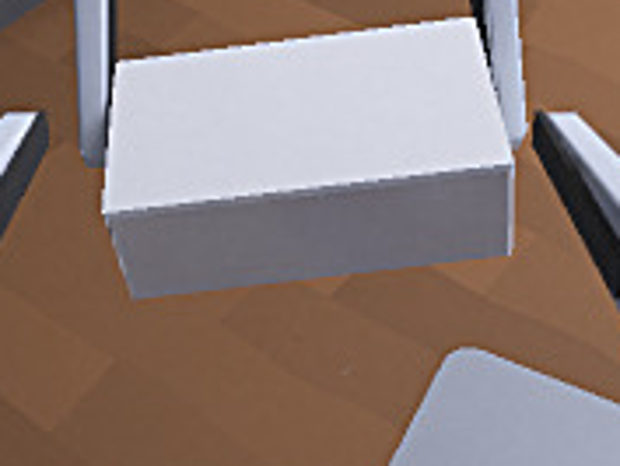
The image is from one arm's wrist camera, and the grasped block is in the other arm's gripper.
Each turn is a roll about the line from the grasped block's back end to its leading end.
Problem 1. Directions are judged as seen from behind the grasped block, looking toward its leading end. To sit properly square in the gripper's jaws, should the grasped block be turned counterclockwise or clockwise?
counterclockwise

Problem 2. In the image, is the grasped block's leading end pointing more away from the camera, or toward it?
toward

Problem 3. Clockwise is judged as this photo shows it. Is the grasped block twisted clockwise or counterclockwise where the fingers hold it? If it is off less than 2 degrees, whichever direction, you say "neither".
counterclockwise

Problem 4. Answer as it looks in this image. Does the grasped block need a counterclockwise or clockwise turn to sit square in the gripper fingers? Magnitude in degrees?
clockwise, 6 degrees

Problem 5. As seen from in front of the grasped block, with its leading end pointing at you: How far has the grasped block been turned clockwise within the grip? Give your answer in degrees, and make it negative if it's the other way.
-6
